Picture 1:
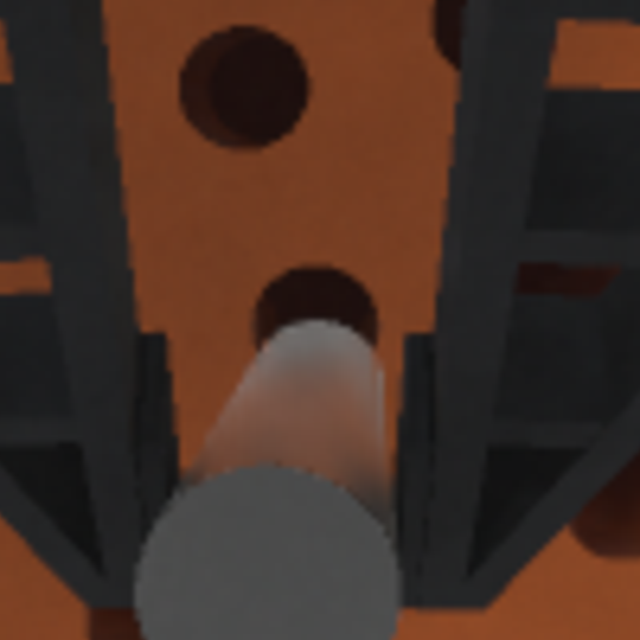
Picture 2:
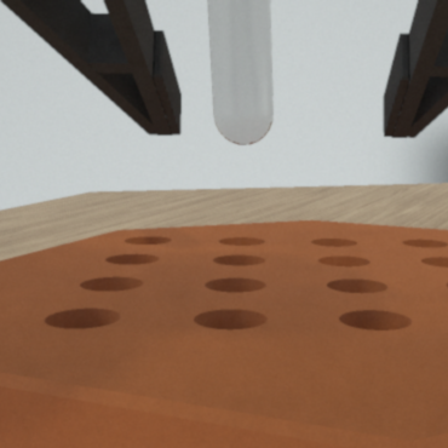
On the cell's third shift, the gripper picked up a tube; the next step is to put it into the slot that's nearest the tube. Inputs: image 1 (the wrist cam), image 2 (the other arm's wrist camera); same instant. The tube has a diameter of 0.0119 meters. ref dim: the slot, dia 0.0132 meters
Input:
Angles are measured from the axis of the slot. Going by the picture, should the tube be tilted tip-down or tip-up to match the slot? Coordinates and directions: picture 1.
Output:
tip-up
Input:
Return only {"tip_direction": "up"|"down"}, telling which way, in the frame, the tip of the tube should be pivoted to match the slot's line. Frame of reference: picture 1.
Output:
{"tip_direction": "up"}
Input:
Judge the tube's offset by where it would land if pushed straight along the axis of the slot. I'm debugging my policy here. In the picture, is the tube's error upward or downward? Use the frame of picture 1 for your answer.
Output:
Downward
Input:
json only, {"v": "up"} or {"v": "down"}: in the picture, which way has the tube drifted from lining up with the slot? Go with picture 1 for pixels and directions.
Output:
{"v": "down"}
